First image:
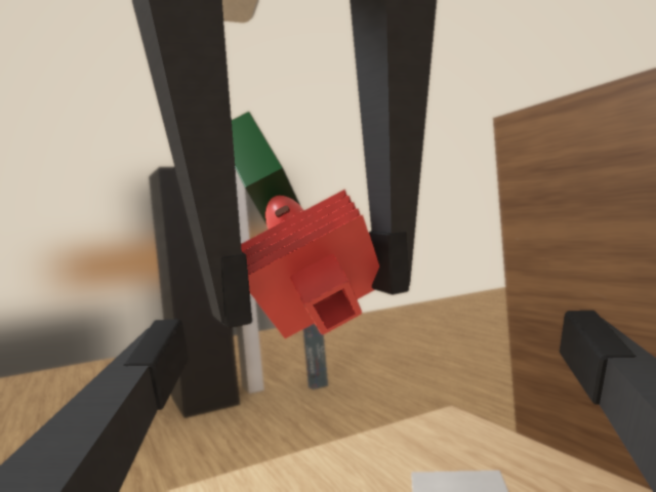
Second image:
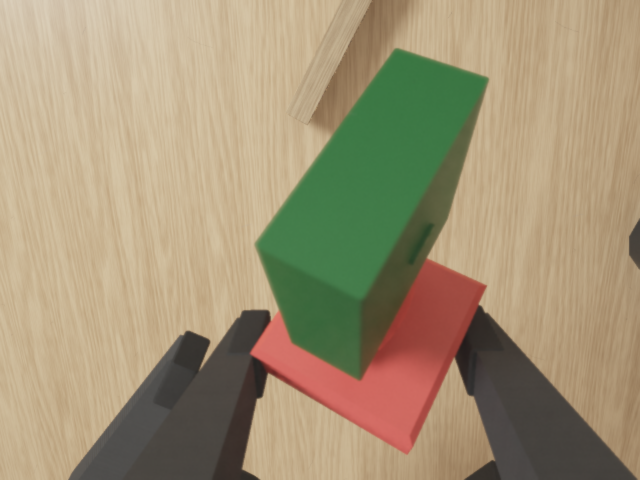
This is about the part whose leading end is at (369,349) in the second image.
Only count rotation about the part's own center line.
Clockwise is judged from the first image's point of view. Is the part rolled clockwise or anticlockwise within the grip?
Anticlockwise
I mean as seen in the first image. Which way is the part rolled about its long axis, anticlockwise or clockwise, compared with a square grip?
Anticlockwise
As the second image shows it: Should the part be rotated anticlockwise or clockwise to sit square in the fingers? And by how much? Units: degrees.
30.1 deg anticlockwise
